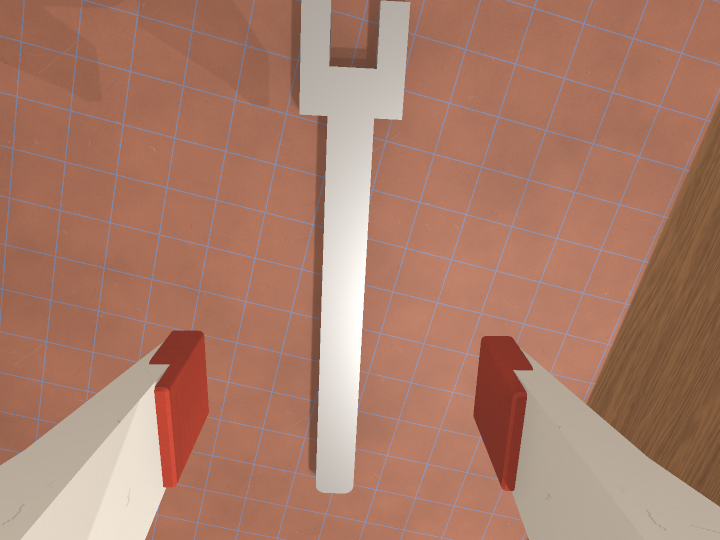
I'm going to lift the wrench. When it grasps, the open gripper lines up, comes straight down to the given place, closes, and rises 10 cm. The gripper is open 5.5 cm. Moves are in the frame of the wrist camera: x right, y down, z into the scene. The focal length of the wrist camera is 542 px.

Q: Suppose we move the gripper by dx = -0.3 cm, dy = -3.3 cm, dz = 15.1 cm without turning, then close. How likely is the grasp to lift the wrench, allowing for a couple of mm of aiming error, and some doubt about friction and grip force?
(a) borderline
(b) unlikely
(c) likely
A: a

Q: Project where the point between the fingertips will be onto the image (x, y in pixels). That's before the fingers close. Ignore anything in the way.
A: (346, 245)
